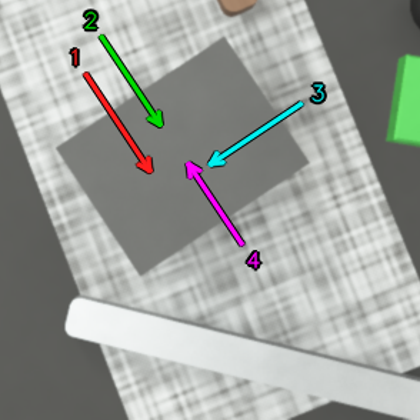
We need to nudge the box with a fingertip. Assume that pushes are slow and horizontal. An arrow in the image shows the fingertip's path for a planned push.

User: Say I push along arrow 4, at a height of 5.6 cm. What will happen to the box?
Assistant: It slides along with almost no turn.

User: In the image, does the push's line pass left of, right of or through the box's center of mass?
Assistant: Through it

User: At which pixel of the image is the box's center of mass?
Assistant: [180, 158]

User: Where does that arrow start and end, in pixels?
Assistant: From [241, 243] to [188, 164]
